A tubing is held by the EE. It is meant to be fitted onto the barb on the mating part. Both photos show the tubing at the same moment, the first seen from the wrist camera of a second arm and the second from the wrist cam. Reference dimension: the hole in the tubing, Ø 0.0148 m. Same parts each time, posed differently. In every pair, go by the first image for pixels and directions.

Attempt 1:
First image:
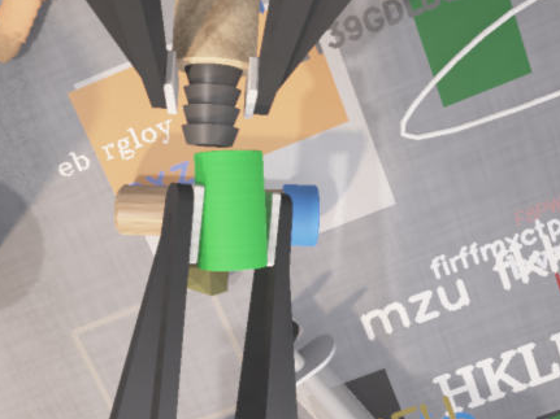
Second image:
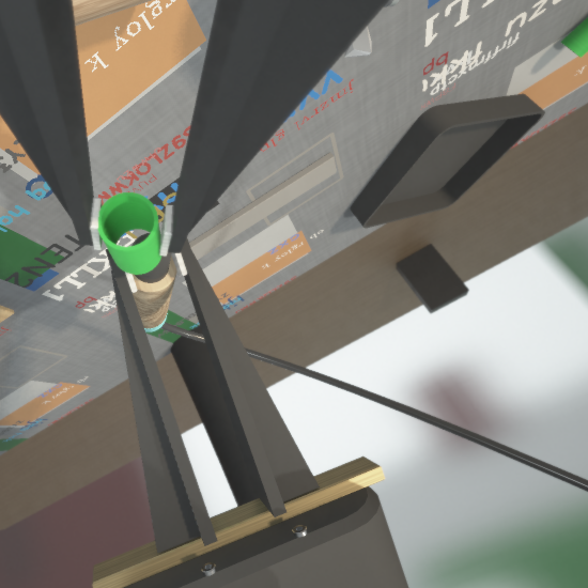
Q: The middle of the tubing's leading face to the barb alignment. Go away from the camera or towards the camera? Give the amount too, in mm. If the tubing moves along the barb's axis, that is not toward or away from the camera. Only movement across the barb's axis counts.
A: 0.4 mm towards

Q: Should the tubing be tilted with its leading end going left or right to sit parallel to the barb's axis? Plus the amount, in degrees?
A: 5° right

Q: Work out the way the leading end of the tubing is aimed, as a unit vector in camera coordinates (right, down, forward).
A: [-0.04, -1.00, 0.05]

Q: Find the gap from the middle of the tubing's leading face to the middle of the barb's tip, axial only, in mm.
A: 1.4

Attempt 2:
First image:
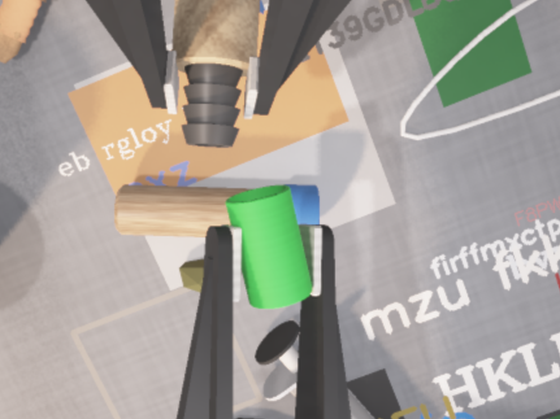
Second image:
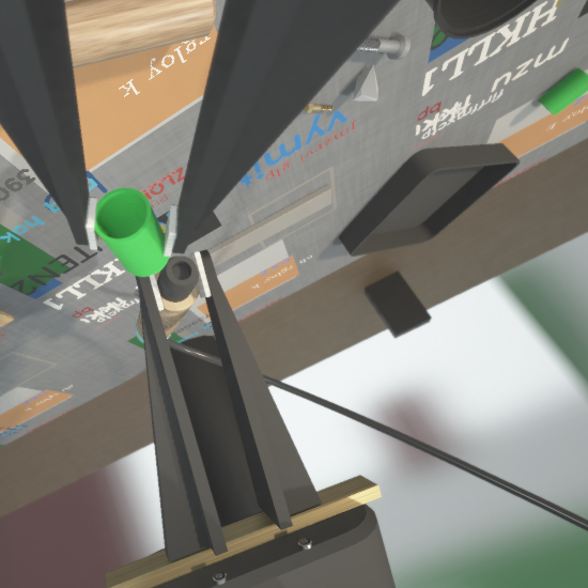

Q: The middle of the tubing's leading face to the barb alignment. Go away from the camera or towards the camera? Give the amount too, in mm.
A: 6.6 mm towards

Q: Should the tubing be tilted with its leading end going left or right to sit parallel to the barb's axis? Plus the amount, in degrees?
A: 16° right

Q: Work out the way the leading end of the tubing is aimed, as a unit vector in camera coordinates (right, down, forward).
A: [-0.22, -0.97, -0.12]

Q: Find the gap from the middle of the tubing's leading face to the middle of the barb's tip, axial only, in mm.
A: 11.1
